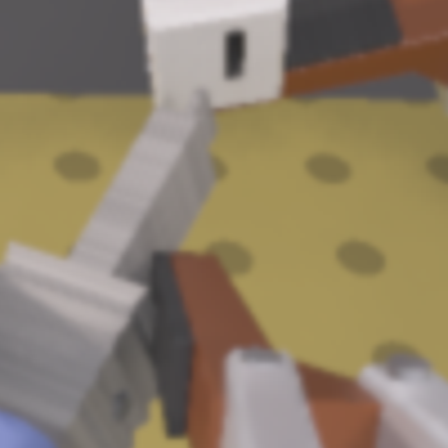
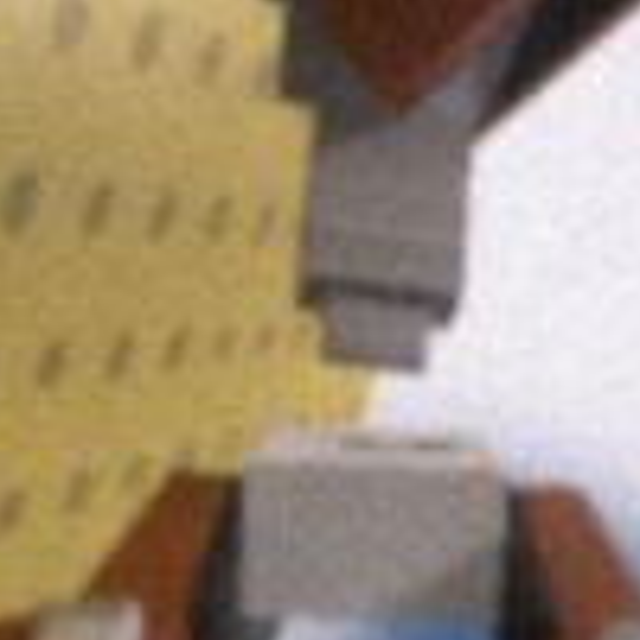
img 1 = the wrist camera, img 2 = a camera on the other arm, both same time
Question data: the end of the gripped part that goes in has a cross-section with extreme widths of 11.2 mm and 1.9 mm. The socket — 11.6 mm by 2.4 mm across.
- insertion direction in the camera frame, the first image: [-0.07, -0.94, 0.34]

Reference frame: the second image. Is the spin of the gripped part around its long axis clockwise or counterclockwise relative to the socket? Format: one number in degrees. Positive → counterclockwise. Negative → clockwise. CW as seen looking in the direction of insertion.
9.2
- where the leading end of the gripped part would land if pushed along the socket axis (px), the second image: (370, 437)
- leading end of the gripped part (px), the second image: (373, 365)
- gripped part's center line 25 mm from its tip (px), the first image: (134, 238)
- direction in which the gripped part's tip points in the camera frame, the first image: [0.48, -0.84, 0.24]

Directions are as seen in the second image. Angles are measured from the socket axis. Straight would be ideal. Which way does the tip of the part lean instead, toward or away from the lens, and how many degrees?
Toward the lens, 33.0°

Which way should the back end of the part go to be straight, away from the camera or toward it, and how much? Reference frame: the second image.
Toward the camera, 33.0 degrees.
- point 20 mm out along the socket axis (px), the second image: (408, 234)
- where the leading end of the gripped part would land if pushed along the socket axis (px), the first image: (202, 71)

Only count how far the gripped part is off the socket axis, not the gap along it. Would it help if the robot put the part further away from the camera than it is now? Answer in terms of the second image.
No

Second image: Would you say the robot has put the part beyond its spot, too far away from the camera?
Yes

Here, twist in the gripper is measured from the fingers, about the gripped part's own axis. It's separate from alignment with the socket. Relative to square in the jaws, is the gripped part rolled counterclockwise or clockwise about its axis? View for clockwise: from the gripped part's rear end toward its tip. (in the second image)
counterclockwise
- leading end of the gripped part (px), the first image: (207, 109)
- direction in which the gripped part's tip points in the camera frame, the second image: [-0.07, 0.95, -0.30]
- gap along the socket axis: 7.2 mm
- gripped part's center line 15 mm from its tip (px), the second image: (383, 234)
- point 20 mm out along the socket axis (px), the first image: (251, 166)
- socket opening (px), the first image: (234, 55)
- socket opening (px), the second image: (398, 445)
